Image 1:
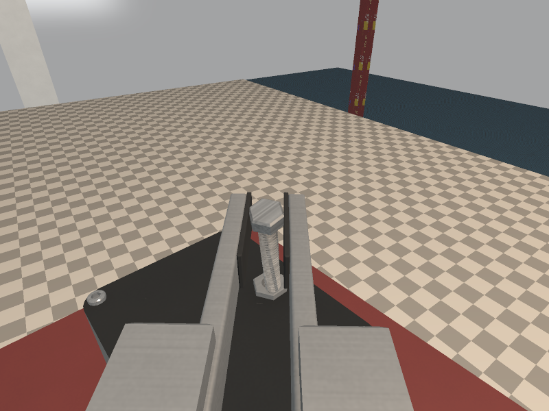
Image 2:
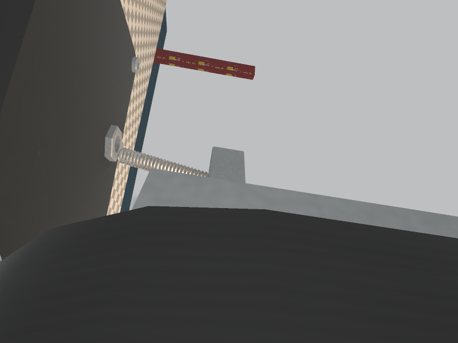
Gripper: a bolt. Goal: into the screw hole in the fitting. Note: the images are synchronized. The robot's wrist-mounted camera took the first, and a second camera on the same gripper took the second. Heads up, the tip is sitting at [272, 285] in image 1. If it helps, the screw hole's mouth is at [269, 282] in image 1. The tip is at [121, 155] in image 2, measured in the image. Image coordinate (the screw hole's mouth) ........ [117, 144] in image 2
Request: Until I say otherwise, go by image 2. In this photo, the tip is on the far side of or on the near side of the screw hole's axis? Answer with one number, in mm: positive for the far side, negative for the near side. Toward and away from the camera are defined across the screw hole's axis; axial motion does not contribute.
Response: -3.6
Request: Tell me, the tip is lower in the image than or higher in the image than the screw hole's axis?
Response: lower
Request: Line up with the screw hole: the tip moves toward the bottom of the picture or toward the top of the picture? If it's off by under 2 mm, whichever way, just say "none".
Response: up
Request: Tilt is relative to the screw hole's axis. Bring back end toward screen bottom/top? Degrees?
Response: Toward screen top, 8.0°
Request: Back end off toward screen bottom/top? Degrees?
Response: Toward screen bottom, 8.0°
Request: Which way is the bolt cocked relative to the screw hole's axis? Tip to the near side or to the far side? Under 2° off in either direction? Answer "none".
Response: far side
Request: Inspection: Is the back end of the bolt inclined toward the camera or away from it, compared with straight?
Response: The back end is inclined 16.2° toward the camera.
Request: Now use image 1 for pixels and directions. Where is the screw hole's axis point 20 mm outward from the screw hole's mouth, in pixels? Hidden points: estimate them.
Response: [269, 241]
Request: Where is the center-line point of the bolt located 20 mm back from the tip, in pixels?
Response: [270, 257]
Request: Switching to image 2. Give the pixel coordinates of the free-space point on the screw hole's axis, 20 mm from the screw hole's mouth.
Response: [170, 151]
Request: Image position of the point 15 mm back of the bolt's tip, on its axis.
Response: [159, 166]
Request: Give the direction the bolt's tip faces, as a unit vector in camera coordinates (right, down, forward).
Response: [-0.95, -0.28, 0.16]
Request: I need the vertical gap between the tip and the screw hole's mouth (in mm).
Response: 3.0
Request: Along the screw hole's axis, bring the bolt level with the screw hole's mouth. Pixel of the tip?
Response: [113, 153]
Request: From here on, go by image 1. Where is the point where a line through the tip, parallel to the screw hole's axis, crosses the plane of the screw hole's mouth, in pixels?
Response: [272, 291]
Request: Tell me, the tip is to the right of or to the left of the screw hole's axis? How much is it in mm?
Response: 1.1 mm right
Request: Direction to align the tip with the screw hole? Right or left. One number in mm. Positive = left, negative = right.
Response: 1.1
